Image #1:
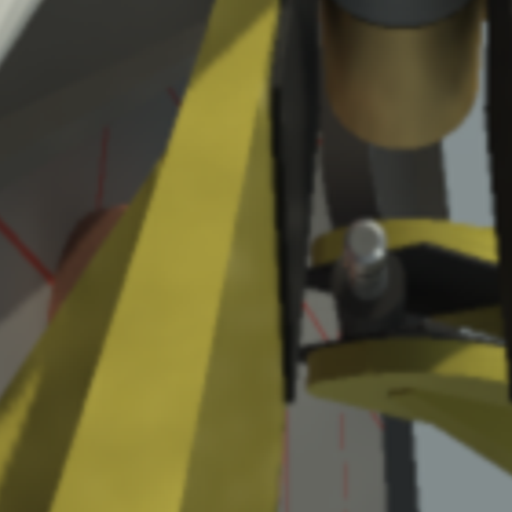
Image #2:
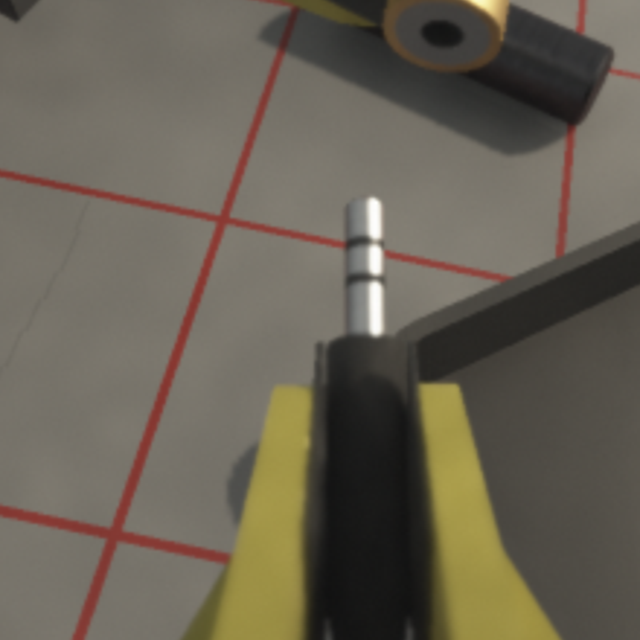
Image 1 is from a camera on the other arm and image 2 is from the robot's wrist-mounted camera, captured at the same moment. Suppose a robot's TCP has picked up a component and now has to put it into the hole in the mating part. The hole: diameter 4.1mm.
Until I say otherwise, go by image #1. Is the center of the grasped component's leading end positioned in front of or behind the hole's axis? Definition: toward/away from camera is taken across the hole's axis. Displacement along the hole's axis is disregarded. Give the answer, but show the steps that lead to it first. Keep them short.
Image #1: leading end at [364, 240], hole at [402, 79]
Image #2: leading end at [364, 203], hole at [442, 34]
Let g be the gap along the axis, d the offset away from image #1's camera, and s the offset to the right in image #1
s ≈ -3.2 mm
In image #1 it looks 12.8 mm out along the axis: 0.52 g - 0.85 d - 0.03 s = 12.8
In image #2 it looks 15.8 mm out along the axis: 0.78 g - 0.02 d - 0.62 s = 15.8
Solving: g = 17.6 mm, d = -4.2 mm
Answer: in front

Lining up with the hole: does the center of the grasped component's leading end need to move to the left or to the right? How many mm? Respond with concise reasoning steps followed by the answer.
Leading end at [364, 240], hole at [402, 79]
Gap along the axis ≈ 17.6 mm
Pushed straight in, it lands at [359, 130]
Its miss has a component of 43.9 px to the left
Scale that way ≈ 13.68 px/mm
Offset = 43.9 / 13.68 = 3.2 mm
Answer: 3.2 mm right

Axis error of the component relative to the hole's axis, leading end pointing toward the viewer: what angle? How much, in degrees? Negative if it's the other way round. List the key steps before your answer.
Leading end at [364, 240]
30 mm back along its center line: [370, 317]
If it were straight, that would be at [370, 379]
The difference has a component of 59.2 px away from the viewer
At about 10.23 px/mm, that's 59.2 / 10.23 = 5.8 mm
Its back end leans asin(5.8 / 30) = 11° that way, so its leading end points toward the viewer
Answer: 11
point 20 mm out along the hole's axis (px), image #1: [402, 205]
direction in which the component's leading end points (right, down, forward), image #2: [-0.02, -0.91, 0.42]
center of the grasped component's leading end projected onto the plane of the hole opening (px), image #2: [397, 48]
